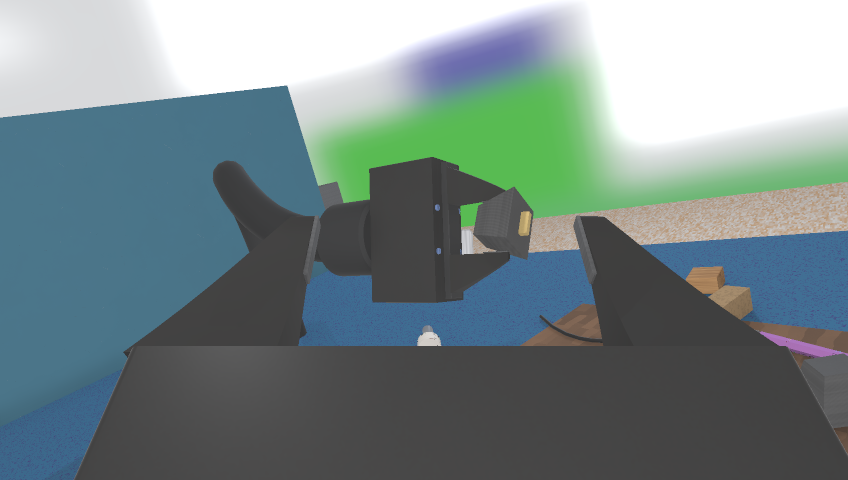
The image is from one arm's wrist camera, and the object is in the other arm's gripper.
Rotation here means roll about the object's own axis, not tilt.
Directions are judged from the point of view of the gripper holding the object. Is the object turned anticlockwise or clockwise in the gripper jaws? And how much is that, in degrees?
23° anticlockwise
